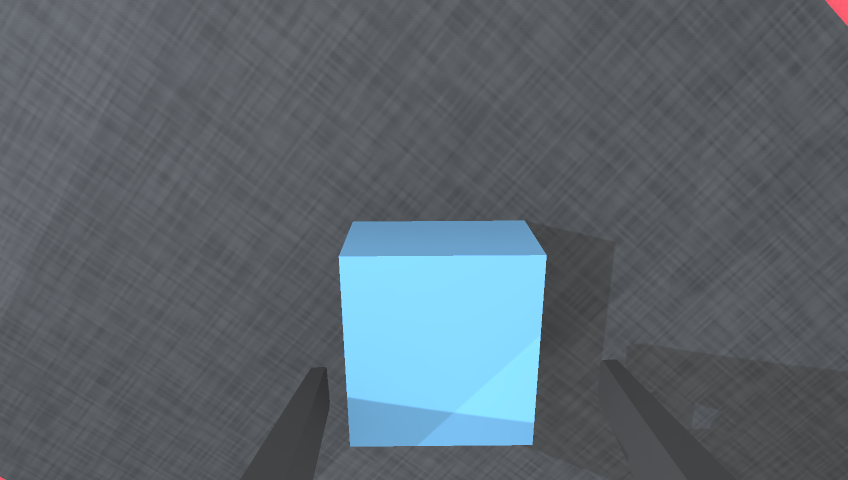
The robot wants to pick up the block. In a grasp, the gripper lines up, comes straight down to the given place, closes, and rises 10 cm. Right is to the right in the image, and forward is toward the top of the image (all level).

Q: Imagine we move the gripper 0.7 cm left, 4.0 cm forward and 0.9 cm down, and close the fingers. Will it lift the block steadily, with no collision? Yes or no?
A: Yes

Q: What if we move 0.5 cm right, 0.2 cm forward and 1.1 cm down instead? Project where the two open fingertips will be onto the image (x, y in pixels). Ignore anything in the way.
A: (351, 359) and (606, 352)

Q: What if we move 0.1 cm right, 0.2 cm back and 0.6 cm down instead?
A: (335, 379) and (595, 373)

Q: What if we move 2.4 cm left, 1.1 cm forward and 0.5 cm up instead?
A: (234, 361) and (521, 354)

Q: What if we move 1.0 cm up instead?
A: (321, 407) and (611, 400)

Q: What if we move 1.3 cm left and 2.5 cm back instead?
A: (289, 455) and (546, 448)
